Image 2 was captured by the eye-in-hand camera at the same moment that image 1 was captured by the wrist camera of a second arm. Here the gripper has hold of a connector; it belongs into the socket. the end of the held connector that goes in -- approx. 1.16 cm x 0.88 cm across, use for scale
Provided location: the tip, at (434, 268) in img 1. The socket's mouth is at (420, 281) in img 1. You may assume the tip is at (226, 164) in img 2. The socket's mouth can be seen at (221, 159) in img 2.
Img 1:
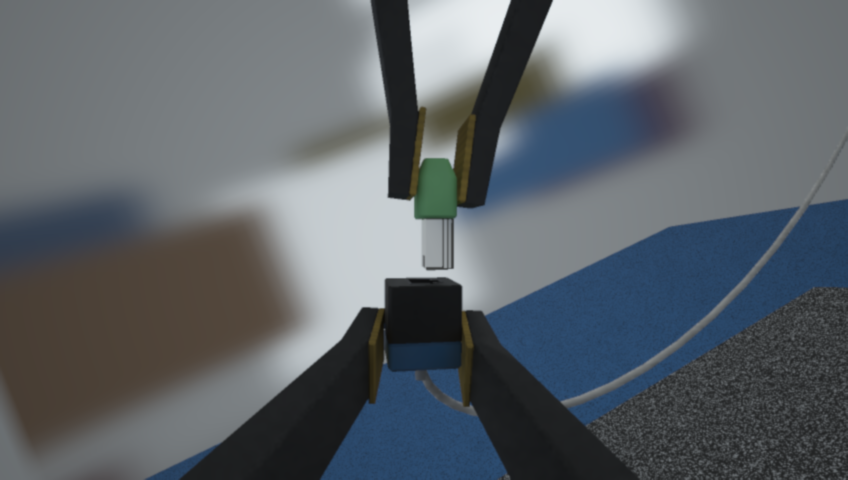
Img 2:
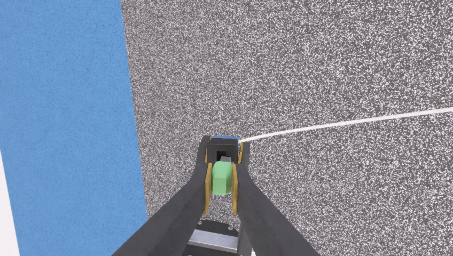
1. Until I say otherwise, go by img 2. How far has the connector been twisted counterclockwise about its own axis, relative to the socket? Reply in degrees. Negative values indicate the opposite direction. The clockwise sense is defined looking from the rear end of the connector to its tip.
-2
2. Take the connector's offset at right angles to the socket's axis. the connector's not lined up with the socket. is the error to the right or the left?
to the right
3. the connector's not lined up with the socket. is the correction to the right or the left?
to the left
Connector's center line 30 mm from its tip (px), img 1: (434, 168)
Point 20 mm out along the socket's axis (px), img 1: (420, 215)
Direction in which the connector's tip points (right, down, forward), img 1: [0.00, 1.00, 0.02]
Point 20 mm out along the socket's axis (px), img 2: (216, 170)
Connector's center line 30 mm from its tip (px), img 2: (219, 184)
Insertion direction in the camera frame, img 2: [0.11, -0.22, 0.97]
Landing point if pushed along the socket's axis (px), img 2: (226, 162)
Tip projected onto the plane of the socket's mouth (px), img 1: (434, 281)
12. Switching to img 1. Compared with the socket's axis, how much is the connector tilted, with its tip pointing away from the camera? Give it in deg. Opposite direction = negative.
0
